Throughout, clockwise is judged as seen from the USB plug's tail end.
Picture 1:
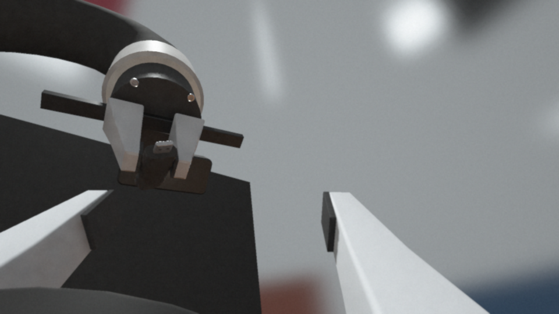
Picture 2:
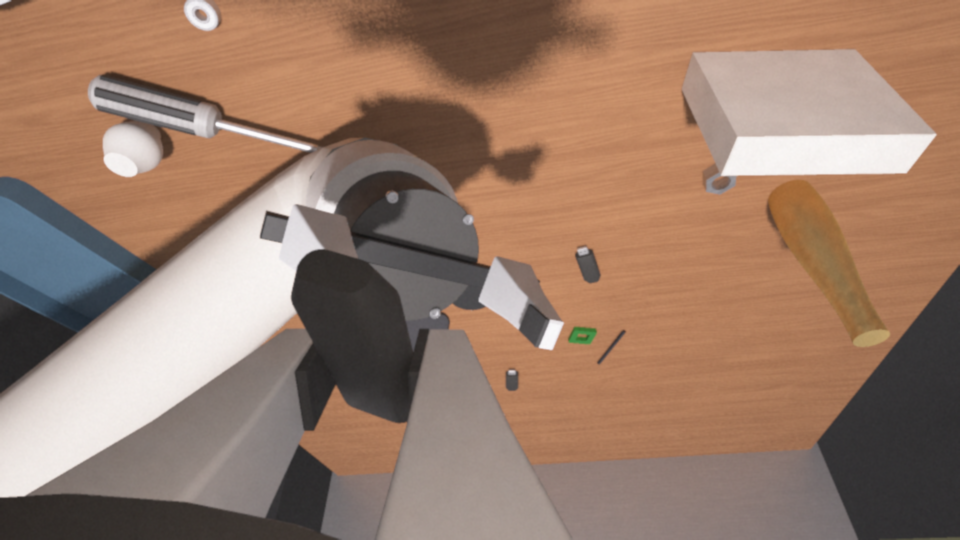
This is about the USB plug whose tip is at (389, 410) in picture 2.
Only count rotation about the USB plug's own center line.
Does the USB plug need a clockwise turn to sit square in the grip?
No
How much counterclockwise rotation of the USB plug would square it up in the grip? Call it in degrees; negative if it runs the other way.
19
